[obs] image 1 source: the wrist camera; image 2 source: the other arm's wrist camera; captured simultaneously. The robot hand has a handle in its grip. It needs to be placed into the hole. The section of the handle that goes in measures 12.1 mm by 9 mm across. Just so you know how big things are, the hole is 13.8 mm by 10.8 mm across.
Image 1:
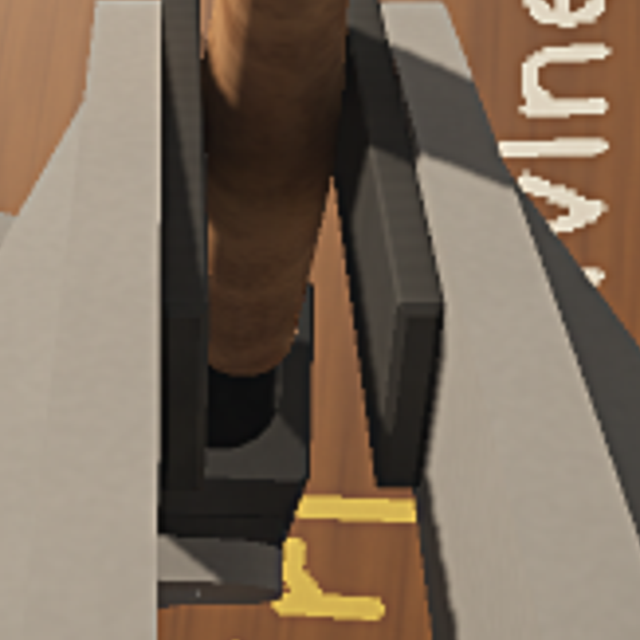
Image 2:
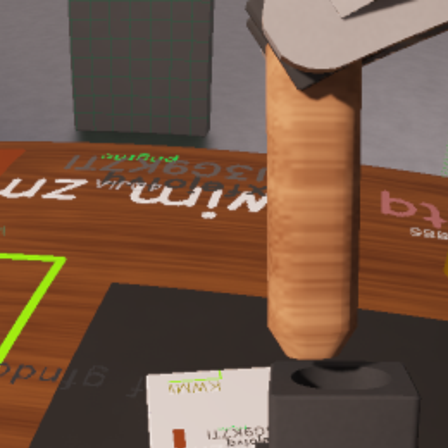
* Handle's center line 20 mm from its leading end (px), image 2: (313, 206)
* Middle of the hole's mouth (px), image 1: (220, 375)
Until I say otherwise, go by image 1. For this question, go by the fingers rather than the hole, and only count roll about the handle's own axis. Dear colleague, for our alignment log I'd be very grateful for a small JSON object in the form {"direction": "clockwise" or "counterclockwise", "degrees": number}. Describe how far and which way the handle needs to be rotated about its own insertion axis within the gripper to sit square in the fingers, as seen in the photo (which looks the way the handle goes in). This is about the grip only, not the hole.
{"direction": "clockwise", "degrees": 5}
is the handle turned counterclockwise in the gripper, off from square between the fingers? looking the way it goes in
yes
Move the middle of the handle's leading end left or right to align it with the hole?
Left
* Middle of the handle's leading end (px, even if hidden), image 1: (239, 324)
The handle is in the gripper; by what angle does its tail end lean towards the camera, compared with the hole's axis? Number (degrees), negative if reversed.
0
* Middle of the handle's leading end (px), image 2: (312, 353)
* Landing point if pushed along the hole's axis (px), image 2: (312, 373)
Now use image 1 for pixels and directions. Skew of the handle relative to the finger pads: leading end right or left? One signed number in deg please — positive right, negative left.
0
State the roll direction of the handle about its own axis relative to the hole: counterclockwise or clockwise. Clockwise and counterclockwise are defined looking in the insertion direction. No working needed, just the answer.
Counterclockwise
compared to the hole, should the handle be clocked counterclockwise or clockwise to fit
clockwise
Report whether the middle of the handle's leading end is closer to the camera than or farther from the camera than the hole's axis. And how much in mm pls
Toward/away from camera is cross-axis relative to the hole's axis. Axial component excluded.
4 mm farther
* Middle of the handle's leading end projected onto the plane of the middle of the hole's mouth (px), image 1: (237, 334)
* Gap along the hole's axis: 3 mm
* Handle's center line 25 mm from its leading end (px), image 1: (254, 214)
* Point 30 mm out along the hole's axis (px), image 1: (235, 251)
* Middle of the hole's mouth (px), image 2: (341, 377)
